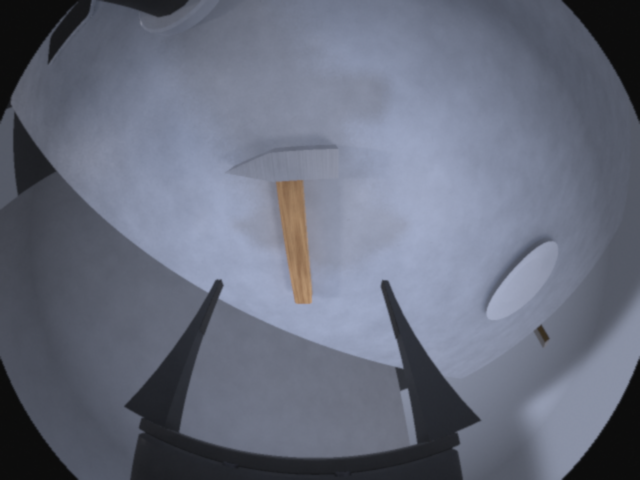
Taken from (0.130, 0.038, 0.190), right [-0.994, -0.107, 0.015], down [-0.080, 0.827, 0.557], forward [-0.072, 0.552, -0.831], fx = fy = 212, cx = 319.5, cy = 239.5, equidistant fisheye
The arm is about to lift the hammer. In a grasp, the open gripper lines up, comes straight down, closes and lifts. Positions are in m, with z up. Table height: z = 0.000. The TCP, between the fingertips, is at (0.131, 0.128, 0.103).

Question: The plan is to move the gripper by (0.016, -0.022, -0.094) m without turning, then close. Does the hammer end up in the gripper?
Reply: Yes.

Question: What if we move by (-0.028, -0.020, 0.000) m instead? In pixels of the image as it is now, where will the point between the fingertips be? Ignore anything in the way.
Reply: (353, 262)

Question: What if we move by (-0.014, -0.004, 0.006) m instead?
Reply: (325, 289)

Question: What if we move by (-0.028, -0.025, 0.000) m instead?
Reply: (356, 254)

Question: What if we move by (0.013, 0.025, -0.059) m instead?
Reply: (288, 253)

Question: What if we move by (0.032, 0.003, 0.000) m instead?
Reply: (246, 283)

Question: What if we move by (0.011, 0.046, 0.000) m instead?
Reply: (282, 325)

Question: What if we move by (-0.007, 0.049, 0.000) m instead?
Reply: (306, 329)
